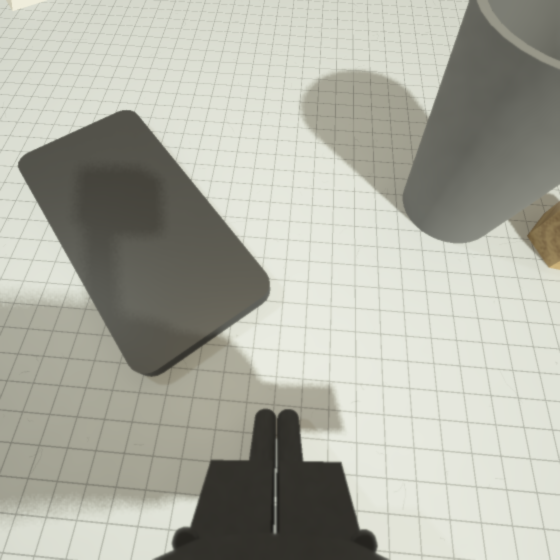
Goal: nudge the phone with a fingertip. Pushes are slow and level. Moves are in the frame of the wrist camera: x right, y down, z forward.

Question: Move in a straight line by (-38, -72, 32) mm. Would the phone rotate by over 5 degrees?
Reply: Yes.

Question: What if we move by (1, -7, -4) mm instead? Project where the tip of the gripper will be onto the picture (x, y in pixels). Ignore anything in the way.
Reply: (278, 410)

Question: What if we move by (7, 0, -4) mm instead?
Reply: (293, 426)
